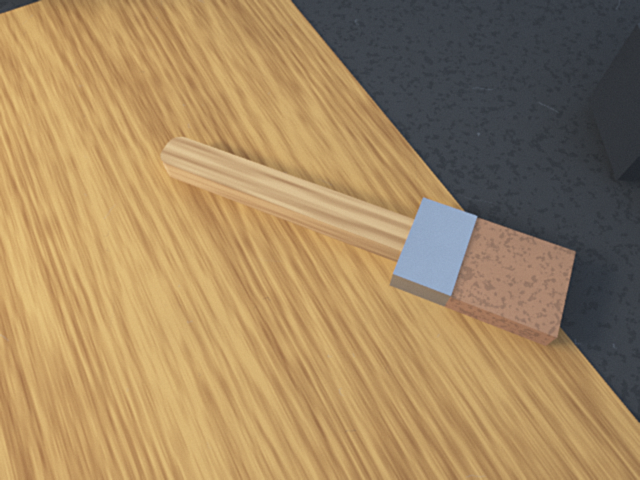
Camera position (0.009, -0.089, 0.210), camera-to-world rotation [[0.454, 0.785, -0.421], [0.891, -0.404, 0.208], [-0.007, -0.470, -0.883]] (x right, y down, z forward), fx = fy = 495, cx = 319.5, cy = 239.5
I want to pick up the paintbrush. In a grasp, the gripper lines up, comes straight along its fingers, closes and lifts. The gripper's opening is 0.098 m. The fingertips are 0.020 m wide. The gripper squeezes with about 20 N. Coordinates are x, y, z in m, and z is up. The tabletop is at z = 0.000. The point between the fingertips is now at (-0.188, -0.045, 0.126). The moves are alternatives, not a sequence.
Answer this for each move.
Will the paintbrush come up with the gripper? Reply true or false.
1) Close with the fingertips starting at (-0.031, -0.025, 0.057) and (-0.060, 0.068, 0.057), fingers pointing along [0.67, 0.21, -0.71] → false
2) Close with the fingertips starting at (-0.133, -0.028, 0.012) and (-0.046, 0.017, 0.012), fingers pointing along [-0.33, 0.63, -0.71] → false
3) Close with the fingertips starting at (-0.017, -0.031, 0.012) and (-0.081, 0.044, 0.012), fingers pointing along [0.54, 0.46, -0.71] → true
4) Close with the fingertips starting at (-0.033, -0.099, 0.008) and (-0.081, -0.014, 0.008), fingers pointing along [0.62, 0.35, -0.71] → false
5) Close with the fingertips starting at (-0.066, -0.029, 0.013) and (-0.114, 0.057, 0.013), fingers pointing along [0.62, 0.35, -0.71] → true
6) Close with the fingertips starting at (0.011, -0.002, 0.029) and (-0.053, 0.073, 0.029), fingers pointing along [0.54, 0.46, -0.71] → false
